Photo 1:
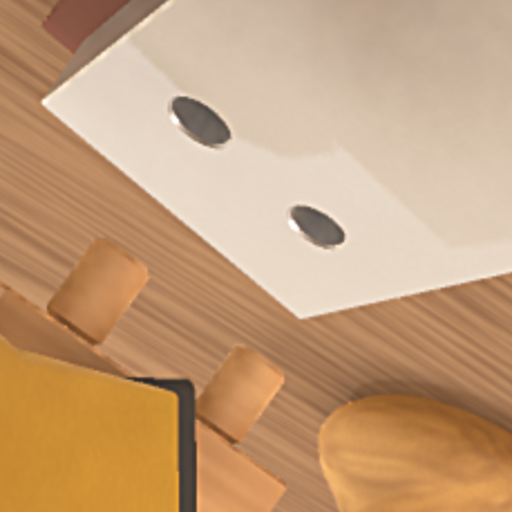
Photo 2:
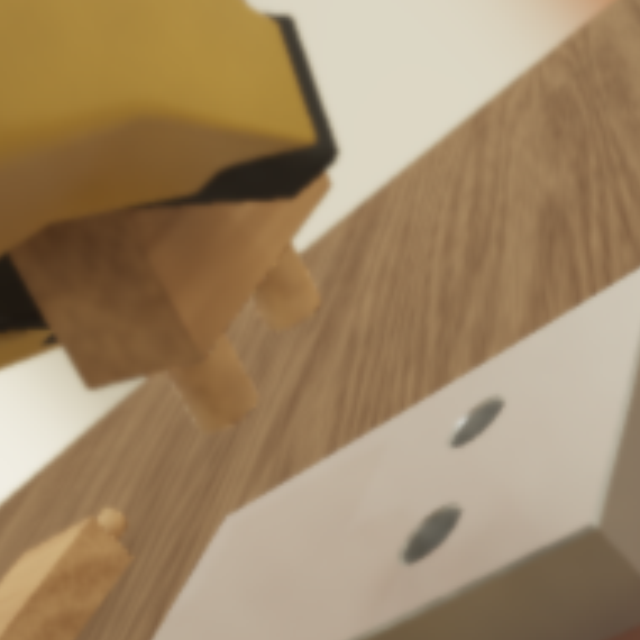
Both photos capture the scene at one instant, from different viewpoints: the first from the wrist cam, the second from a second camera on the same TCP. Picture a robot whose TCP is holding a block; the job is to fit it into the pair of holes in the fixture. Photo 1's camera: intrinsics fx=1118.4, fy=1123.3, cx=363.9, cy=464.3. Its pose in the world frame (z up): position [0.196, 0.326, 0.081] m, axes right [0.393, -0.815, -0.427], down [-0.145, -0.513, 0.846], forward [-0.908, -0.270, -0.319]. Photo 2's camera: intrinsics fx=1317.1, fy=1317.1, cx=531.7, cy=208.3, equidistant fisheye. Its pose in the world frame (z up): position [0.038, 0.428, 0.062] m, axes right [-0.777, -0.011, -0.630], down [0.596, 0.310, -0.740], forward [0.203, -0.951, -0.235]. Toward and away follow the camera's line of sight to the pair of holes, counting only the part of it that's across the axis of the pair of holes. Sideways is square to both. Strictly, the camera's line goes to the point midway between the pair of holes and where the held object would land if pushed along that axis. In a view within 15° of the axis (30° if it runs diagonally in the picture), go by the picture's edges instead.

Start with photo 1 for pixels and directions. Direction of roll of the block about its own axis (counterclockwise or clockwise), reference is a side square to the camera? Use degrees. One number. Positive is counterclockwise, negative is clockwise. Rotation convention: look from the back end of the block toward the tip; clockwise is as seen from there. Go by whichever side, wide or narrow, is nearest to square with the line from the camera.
-16

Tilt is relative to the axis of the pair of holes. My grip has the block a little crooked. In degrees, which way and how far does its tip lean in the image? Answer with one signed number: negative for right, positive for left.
-5°

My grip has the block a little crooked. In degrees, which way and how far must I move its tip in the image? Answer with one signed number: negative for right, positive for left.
5°

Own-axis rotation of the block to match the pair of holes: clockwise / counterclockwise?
clockwise

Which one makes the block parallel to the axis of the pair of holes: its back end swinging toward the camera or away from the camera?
toward

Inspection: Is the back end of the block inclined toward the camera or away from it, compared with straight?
The back end is inclined 17° away from the camera.

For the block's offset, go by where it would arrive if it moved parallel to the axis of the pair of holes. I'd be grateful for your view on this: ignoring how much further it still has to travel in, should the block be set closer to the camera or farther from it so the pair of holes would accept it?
farther

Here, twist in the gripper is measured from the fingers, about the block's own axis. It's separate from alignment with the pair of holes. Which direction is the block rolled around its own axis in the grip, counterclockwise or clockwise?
counterclockwise
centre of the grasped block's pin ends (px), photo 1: [197, 307]
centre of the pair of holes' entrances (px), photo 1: [260, 177]
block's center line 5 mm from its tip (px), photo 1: [167, 348]
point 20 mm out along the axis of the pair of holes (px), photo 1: [172, 324]
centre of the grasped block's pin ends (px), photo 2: [264, 363]
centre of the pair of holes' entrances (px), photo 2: [453, 474]
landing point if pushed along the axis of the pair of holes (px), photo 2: [402, 507]
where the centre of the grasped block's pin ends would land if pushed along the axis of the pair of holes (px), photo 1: [285, 157]

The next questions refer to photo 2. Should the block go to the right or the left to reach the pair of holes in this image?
The right

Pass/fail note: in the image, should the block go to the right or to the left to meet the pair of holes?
To the right

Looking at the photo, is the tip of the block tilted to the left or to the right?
To the left.
